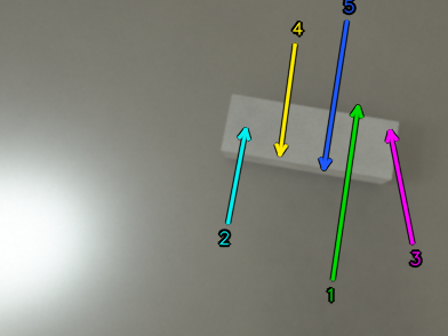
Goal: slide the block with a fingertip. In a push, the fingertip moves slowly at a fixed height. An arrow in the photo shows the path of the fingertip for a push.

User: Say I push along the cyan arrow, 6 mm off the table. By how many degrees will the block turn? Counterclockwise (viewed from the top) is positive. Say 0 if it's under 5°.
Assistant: -36
